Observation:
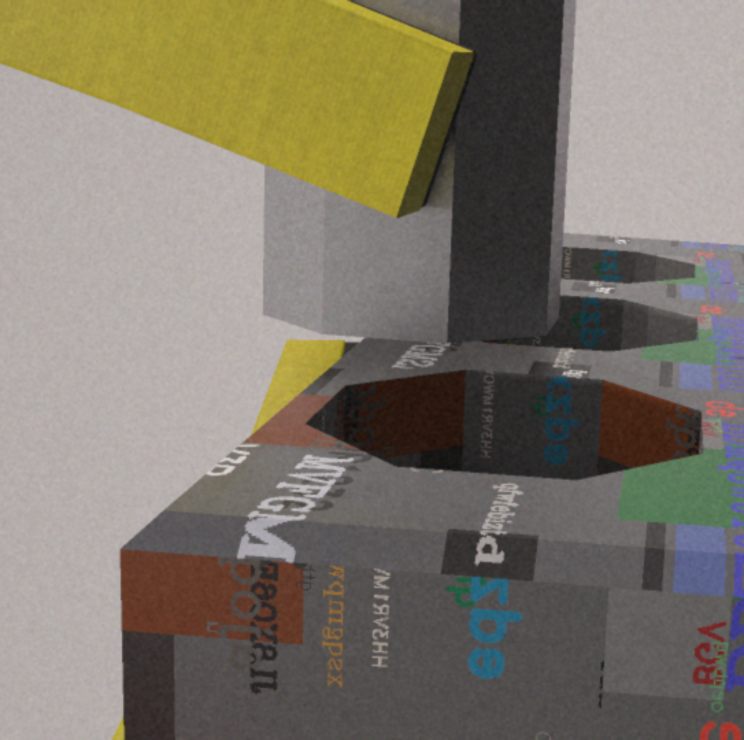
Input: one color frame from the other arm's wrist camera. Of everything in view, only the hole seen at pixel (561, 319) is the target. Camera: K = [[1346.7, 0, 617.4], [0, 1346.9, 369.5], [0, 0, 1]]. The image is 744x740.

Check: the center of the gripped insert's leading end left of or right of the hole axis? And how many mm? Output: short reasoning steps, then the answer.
Leading end at (416, 315), hole at (561, 319)
Gap along the axis ≈ 2.0 mm
Pushed straight in, it lands at (415, 333)
Its miss has a component of 144.6 px left
Scale that way ≈ 8.63 px/mm
Offset = 144.6 / 8.63 = 16.8 mm
So: 16.8 mm left
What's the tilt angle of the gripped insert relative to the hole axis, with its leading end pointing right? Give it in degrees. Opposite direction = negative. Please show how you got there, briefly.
Leading end at (416, 315)
30 mm back along its center line: (425, 38)
If it were straight, that would be at (424, 38)
The difference has a component of 1.0 px right
At about 9.5 px/mm, that's 1.0 / 9.5 = 0.1 mm
Its tail end leans asin(0.1 / 30) = 0° that way
So: 0
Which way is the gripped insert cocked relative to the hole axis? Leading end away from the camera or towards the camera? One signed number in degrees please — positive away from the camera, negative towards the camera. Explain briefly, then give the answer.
If it were straight, the gripped insert would be seen about 79° from end-on
It's seen about 81° from end-on
Its tail end leans 81 - 79 = 2° away from the camera, so its leading end points towards the camera
So: -2
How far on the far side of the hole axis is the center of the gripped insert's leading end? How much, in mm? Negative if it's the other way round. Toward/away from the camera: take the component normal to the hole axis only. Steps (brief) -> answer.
Leading end at (416, 315), hole at (561, 319)
Gap along the axis ≈ 2.0 mm
Pushed straight in, it lands at (415, 333)
Its miss has a component of 21.2 px towards the camera
Scale that way ≈ 1.71 px/mm
Offset = 21.2 / 1.71 = 12.4 mm
So: -12.4
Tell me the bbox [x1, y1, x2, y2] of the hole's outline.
[418, 293, 698, 350]
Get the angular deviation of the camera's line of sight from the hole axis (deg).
79
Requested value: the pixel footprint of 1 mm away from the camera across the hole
1.6
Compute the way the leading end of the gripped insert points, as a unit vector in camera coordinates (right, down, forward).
[-0.06, 0.98, 0.19]
